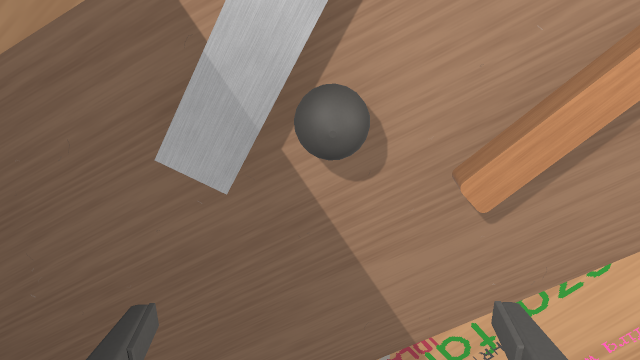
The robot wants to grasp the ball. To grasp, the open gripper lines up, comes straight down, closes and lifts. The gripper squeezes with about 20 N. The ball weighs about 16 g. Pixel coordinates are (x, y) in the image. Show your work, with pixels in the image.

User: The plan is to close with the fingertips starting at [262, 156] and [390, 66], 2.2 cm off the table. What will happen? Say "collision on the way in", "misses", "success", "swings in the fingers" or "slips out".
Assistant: Way in: clear.
The fingers overlap it by 1.5 cm from their tips.
Width at the pads: 3.4 cm
Once gripped, the pads press on it about 15° from head-on.
Weight: about 16 g
Center of mass: [332, 122], 0.7 cm horizontally from the middle of where it's gripped
The pads can hold that.
Answer: success
